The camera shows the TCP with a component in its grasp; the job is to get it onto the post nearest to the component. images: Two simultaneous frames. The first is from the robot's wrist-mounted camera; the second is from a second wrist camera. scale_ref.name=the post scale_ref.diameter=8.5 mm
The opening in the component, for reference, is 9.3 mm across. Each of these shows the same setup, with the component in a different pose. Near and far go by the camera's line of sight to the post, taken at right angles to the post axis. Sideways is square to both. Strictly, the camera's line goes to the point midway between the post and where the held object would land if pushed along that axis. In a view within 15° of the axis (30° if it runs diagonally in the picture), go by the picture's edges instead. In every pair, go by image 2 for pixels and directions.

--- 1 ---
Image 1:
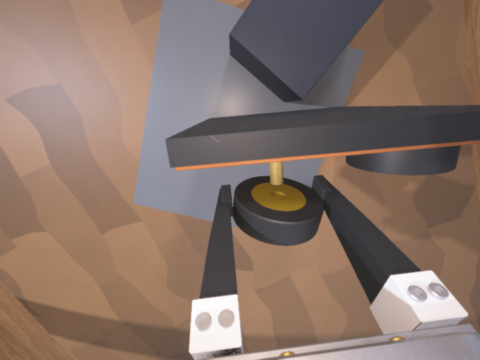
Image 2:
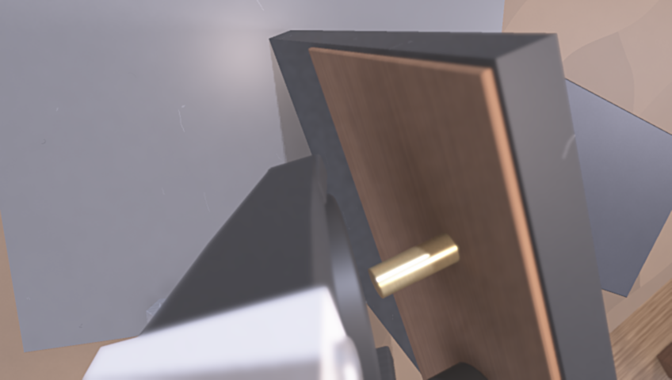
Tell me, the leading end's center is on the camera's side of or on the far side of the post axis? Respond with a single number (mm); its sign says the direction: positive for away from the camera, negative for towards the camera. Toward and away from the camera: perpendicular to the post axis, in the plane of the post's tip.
-3

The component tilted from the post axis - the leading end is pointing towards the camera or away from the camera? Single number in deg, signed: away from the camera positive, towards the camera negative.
-3

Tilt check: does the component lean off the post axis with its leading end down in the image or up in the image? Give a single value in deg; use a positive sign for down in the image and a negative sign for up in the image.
13
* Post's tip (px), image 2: (375, 283)
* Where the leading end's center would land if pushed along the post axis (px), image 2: (380, 289)
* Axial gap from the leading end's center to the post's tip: 7 mm

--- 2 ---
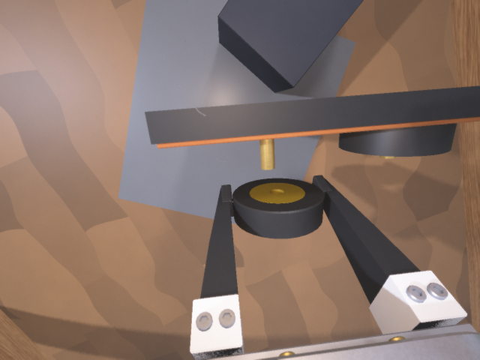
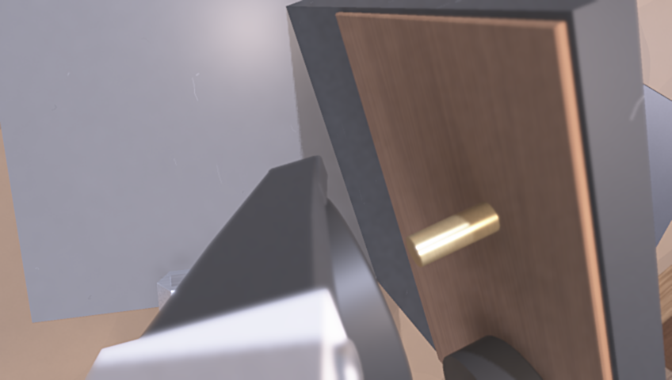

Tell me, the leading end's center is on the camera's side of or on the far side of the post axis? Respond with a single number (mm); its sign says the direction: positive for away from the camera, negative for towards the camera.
3

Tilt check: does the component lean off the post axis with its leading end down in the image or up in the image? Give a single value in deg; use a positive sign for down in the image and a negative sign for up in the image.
1
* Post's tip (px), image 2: (413, 252)
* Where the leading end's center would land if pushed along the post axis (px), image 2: (417, 267)
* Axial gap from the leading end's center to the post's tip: 16 mm

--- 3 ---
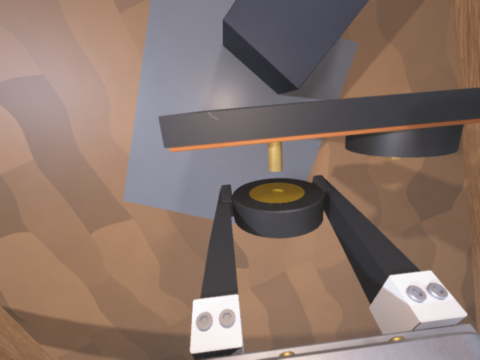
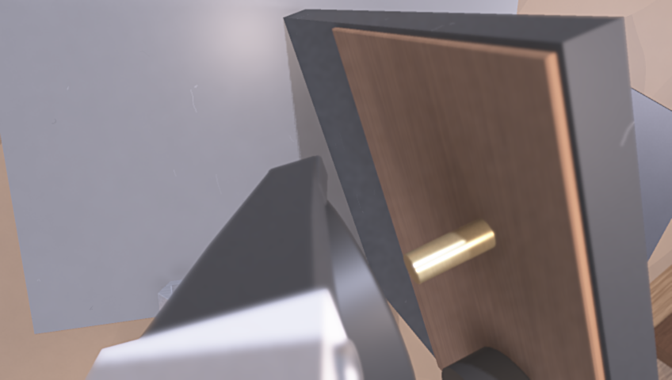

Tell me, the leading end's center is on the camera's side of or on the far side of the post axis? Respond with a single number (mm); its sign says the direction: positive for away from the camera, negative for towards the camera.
0

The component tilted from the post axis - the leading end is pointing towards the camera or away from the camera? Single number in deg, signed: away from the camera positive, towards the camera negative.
0

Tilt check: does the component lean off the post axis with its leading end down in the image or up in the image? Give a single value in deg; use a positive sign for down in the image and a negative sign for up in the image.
0
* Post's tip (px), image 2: (411, 269)
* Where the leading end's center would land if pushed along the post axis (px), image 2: (411, 269)
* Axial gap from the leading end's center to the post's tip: 14 mm

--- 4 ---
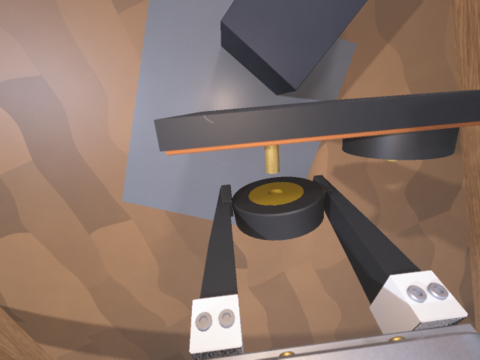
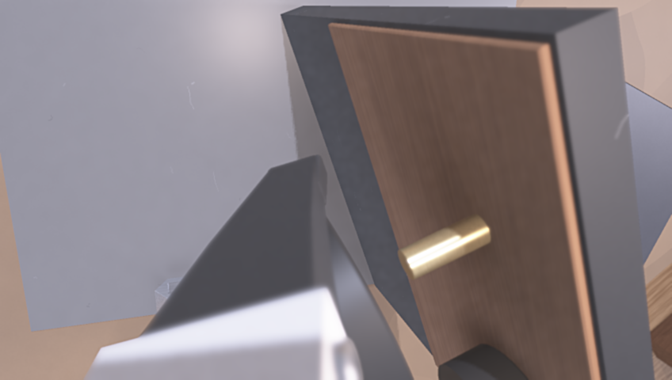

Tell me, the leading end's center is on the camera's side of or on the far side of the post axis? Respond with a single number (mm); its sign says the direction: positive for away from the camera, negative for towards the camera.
1

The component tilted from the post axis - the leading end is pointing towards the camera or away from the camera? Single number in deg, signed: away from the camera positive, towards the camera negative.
-4

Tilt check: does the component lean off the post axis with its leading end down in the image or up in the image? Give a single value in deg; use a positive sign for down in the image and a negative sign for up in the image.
-3
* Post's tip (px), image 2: (405, 264)
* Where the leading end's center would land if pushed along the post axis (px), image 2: (407, 269)
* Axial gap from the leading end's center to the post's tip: 14 mm

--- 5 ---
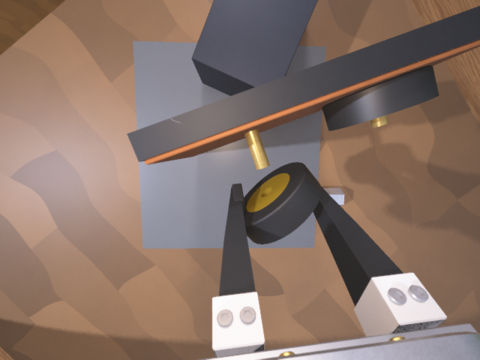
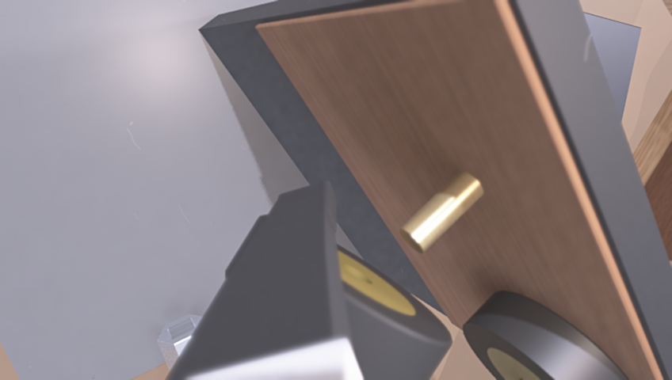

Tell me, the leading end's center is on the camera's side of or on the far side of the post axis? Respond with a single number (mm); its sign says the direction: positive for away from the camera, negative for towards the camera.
1

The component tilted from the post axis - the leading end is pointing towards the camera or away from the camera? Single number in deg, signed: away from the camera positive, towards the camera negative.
-19

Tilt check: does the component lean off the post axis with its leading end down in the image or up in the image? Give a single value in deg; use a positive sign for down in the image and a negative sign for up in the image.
-13
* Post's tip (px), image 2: (411, 240)
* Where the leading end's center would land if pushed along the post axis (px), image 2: (400, 231)
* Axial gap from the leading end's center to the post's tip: 16 mm
